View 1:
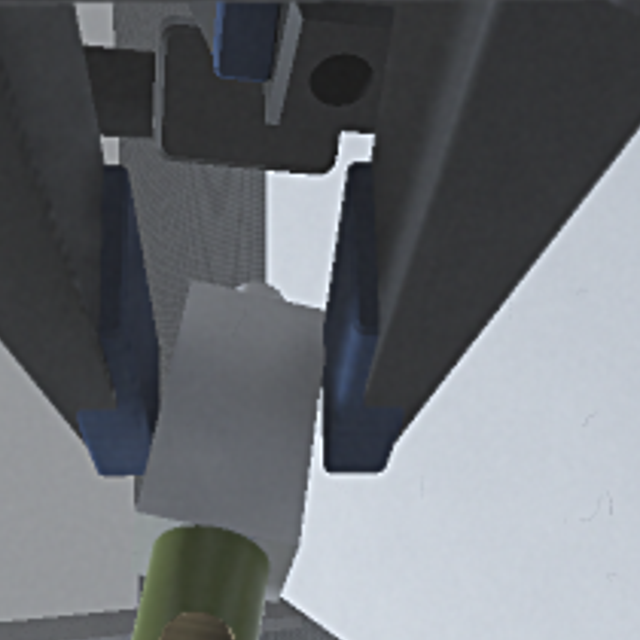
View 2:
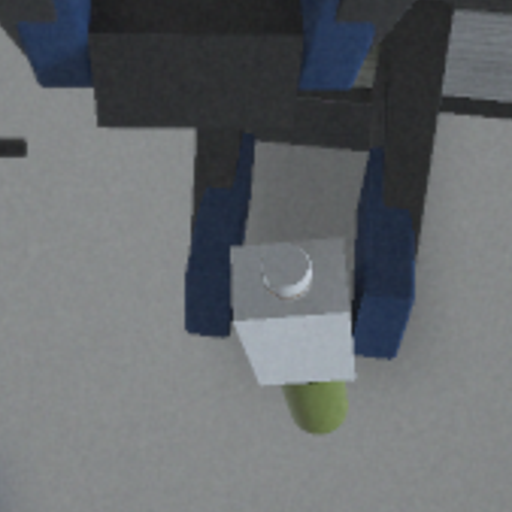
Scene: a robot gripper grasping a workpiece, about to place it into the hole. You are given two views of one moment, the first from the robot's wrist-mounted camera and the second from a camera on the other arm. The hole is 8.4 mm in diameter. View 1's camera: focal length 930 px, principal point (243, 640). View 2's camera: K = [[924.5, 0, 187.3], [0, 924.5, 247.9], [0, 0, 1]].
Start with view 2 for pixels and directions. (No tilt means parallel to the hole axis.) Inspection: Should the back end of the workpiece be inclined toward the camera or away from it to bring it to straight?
The back end should be inclined 14° toward the camera.
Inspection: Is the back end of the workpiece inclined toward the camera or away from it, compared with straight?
The back end is inclined 14° away from the camera.
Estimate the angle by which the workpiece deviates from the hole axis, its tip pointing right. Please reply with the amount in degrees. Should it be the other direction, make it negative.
-9
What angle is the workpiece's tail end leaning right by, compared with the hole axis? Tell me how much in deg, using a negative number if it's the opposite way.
+9
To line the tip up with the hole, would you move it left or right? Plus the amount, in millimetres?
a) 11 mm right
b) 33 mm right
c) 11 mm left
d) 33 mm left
c
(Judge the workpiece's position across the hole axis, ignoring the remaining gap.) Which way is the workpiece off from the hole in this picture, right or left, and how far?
Right, 11 mm
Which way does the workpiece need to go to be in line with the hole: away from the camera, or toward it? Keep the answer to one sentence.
It needs to go away from the camera.
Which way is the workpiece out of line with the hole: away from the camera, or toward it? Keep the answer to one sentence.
It is out of line toward the camera.
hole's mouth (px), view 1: (341, 80)
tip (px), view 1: (258, 303)
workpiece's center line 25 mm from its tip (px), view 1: (231, 451)
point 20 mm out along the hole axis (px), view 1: (347, 212)
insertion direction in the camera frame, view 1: [-0.01, -0.97, 0.24]
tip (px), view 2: (285, 265)
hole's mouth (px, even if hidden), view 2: (221, 82)
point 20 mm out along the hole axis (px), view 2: (217, 185)
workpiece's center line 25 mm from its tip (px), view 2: (298, 322)
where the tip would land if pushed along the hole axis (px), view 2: (303, 129)
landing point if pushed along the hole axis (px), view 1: (255, 123)
